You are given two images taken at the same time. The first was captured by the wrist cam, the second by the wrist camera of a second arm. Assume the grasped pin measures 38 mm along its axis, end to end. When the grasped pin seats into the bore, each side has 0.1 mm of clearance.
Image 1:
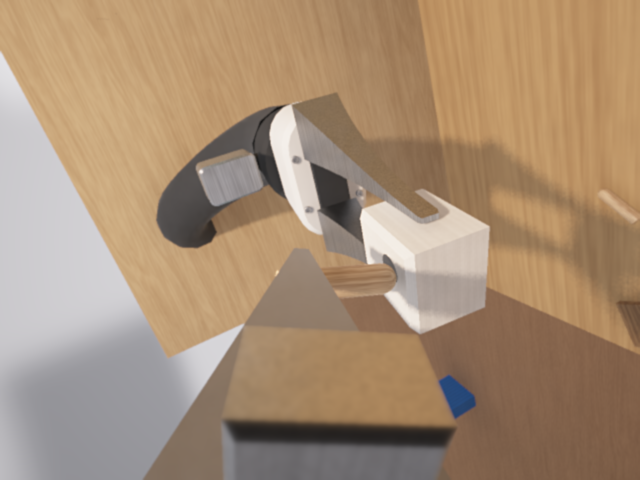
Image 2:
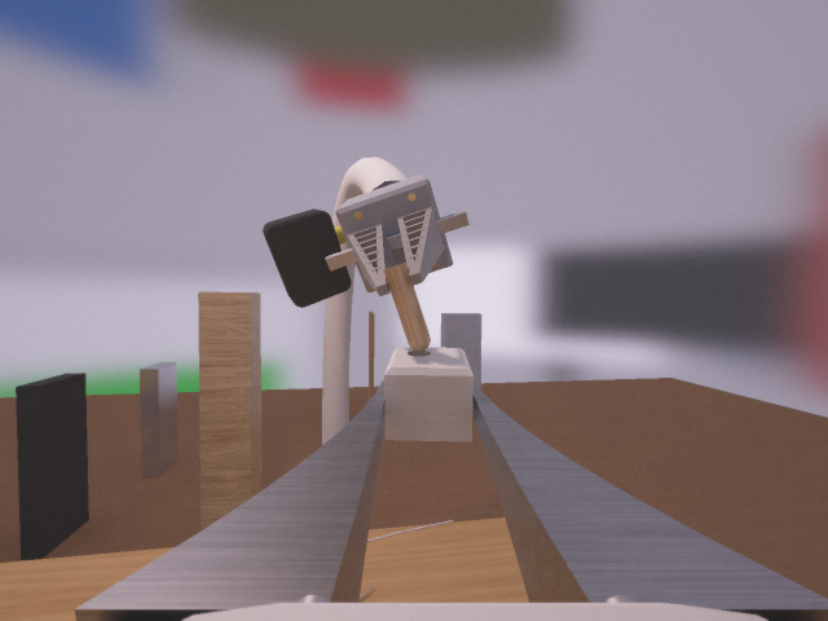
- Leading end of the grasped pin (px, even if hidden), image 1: (394, 277)
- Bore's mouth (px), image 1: (389, 268)
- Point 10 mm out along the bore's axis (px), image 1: (362, 278)
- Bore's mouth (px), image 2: (419, 353)
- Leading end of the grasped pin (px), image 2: (422, 350)
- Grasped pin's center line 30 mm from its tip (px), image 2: (400, 284)
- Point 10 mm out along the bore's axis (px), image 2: (419, 330)
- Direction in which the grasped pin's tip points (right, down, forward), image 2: [0.31, 0.94, 0.13]
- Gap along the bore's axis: 0.5 mm
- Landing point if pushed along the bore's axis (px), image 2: (422, 351)
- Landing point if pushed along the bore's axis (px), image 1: (395, 277)

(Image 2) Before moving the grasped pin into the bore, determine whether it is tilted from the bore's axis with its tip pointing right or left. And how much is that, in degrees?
Right, 18°

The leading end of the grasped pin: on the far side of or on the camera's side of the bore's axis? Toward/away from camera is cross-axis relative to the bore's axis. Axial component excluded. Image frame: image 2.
Far side

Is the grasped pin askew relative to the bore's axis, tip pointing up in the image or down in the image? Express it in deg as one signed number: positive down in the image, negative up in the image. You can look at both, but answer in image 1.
14

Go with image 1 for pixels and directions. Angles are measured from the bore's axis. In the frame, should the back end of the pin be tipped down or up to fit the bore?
down

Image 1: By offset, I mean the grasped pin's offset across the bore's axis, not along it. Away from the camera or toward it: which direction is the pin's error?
Toward the camera.
